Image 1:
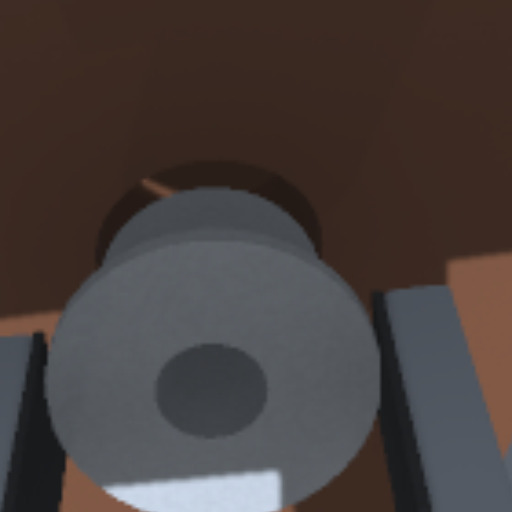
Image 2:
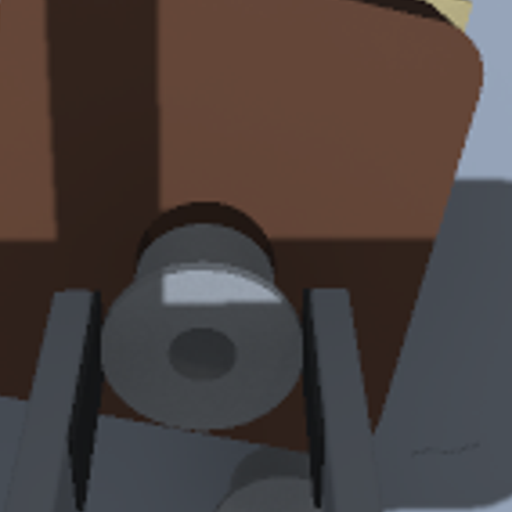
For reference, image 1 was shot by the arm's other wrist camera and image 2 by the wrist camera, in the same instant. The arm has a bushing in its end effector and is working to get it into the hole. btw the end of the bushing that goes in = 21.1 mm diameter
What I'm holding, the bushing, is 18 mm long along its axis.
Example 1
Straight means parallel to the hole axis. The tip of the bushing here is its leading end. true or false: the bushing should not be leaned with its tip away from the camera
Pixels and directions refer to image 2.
false
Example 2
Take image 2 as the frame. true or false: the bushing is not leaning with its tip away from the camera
true
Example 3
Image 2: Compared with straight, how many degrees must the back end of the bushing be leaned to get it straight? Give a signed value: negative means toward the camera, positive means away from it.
-12°
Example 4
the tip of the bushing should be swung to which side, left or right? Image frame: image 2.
right
